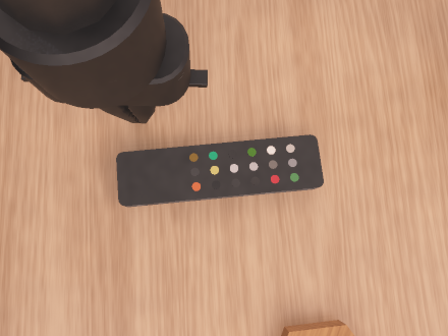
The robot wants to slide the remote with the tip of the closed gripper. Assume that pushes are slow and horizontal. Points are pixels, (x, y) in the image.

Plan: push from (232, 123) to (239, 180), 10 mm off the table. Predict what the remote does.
It slides, and turns clockwise by about 20° (seen from above).

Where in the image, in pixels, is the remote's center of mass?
(219, 171)

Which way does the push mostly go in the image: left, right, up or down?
down
